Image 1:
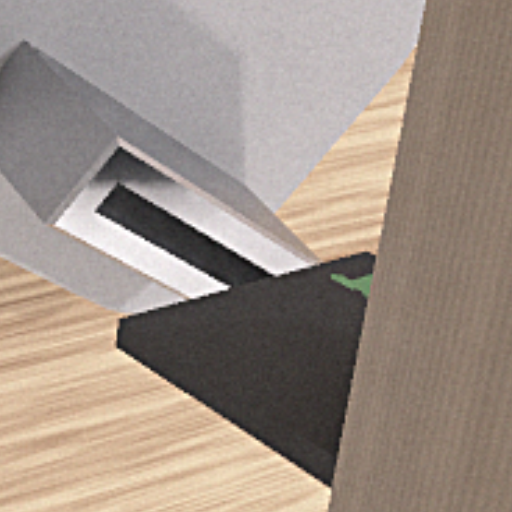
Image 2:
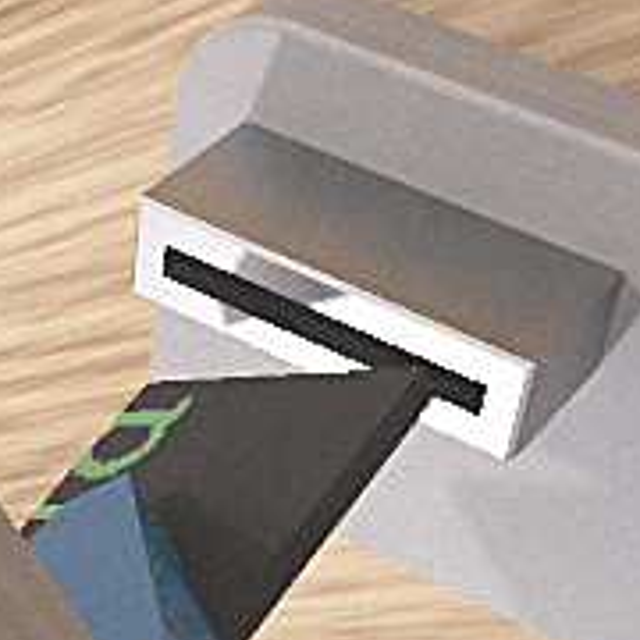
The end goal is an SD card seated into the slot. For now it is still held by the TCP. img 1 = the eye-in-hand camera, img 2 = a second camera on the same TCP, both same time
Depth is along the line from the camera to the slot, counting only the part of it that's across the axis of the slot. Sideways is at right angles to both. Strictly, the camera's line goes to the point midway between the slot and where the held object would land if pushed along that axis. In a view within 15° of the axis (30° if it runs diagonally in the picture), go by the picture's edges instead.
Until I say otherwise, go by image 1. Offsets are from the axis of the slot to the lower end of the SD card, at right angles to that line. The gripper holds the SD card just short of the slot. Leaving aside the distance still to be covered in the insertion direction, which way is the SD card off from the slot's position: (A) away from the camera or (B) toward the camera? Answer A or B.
B
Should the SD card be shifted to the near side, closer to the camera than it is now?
No
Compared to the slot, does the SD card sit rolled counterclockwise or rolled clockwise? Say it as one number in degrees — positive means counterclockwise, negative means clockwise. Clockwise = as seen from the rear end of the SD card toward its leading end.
+32
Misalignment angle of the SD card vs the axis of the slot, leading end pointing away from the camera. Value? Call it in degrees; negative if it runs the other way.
+3
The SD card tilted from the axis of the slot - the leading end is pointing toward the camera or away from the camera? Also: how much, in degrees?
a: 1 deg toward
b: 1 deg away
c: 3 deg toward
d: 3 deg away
d
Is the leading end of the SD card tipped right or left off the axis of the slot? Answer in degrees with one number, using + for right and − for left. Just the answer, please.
-13
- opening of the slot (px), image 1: [205, 254]
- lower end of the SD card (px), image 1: [246, 294]
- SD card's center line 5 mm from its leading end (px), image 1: [296, 323]
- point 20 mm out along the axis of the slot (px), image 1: [368, 427]
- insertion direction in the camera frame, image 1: [-0.49, -0.59, 0.64]
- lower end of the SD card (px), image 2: [285, 385]
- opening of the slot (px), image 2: [318, 328]
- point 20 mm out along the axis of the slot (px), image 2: [146, 478]
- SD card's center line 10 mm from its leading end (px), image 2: [198, 490]
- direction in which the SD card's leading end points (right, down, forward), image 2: [0.56, -0.68, 0.47]
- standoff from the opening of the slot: 6.3 mm
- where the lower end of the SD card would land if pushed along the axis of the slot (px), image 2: [334, 341]
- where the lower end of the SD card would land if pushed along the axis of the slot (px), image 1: [199, 244]
